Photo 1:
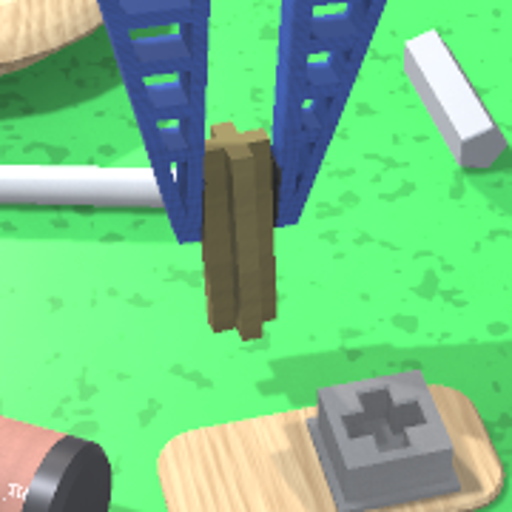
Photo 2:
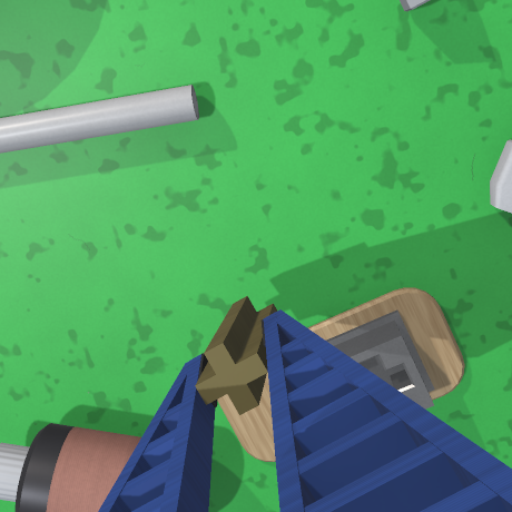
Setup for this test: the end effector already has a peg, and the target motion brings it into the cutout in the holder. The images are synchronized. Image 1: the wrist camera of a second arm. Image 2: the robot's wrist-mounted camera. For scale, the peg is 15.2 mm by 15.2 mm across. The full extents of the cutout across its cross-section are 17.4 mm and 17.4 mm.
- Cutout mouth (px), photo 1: (384, 417)
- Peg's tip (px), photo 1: (242, 320)
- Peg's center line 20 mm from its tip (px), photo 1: (238, 246)
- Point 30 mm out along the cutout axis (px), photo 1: (391, 319)
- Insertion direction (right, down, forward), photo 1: [-0.01, 0.66, 0.75]
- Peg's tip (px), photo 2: (253, 323)
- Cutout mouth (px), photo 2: (379, 386)
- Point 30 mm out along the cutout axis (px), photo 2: (396, 445)
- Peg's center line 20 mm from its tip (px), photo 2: (245, 343)
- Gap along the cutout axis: 3.0 mm
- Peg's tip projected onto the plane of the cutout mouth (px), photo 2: (254, 319)
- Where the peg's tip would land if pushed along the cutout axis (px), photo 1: (243, 329)

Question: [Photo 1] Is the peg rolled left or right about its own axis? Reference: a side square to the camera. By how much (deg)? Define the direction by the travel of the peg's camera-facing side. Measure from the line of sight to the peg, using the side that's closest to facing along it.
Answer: 16° right

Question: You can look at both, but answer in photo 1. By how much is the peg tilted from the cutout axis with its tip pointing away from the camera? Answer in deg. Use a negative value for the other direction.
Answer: -8

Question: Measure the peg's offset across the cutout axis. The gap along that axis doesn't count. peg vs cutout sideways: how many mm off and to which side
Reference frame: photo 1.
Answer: 31.8 mm, left

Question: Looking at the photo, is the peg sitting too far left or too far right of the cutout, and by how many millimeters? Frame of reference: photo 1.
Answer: Too far left, 31.8 mm

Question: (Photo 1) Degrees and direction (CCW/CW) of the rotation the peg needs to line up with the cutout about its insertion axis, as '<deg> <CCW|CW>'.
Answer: 4 CW

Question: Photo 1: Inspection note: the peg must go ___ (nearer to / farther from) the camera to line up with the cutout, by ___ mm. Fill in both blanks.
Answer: Nearer to, 25.9 mm

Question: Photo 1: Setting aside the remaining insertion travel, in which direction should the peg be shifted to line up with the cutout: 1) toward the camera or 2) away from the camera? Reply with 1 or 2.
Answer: 1

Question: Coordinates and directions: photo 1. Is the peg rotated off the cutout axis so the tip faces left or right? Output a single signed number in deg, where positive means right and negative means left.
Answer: 2

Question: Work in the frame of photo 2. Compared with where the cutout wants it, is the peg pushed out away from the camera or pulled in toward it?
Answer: Pulled in

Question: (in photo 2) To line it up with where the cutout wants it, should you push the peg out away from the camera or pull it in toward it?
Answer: Push out

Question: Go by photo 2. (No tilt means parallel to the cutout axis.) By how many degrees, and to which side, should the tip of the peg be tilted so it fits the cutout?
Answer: 2° to the left

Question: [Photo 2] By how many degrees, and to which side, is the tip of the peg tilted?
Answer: 2° to the right
